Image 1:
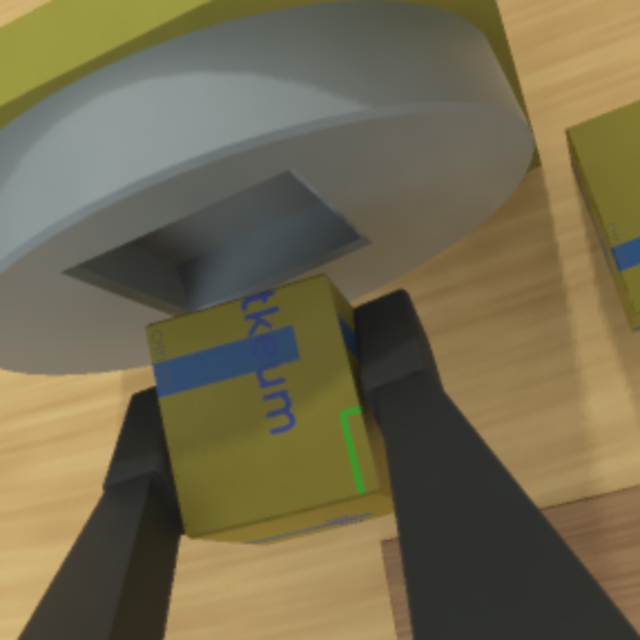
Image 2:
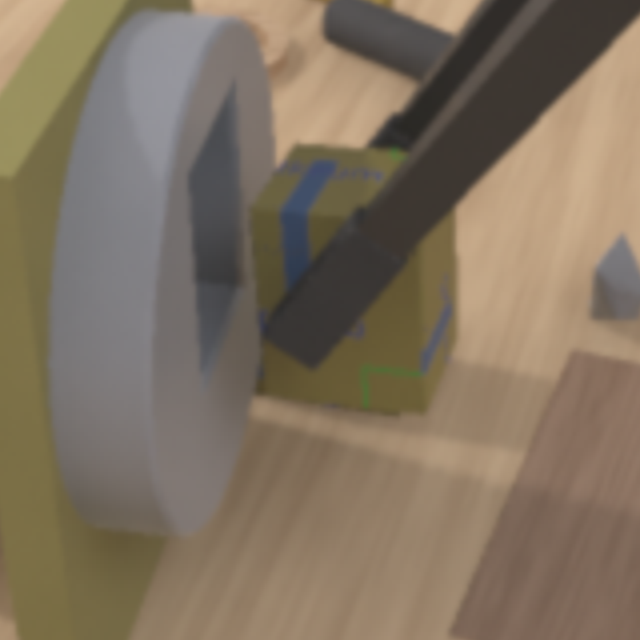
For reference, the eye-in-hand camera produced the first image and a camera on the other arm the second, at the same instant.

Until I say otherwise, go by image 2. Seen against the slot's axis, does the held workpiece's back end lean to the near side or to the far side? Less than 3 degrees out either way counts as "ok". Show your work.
If it were straight, the held workpiece would be seen about 79° from end-on
It's seen about 73° from end-on
Its back end leans 79 - 73 = 6° to the near side, so its leading end points to the far side
=> Near side
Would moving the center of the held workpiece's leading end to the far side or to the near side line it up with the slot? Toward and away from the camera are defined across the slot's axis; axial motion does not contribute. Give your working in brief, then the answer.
Image 2: leading end at (279, 268), slot at (219, 236)
Image 1: leading end at (269, 328), slot at (233, 257)
Let g be the gap along the axis, d the offset away from image 2's camera, and s the offset downward in image 2
s ≈ 4.7 mm
In image 2 it looks 11.0 mm out along the axis: 0.97 g + 0.22 d = 11.0
In image 1 it looks 1.6 mm across the axis (right is positive): 0.94 d - 0.35 s = 1.6
Solving: g = 10.6 mm, d = 3.5 mm
=> Near side
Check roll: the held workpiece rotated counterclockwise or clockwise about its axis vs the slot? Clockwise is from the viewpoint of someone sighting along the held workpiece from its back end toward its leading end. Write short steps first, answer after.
Across its leading end, its midline runs from (271, 176) to (286, 355)
Matched to the slot, that would run from (269, 180) to (288, 351)
So it's rolled about 4° clockwise
=> Clockwise
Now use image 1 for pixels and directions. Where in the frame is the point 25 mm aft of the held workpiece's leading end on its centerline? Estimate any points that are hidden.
(308, 493)
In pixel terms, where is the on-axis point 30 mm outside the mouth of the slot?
(302, 452)
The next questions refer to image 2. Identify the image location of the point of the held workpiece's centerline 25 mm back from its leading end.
(416, 282)
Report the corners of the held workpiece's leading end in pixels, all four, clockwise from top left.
(293, 145), (305, 321), (264, 392), (248, 209)
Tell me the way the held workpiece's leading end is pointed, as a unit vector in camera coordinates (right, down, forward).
[-0.96, -0.09, 0.26]
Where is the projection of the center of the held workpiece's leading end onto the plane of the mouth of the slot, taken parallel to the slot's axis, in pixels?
(220, 263)
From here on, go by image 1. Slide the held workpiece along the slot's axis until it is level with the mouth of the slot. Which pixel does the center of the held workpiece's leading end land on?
(247, 264)
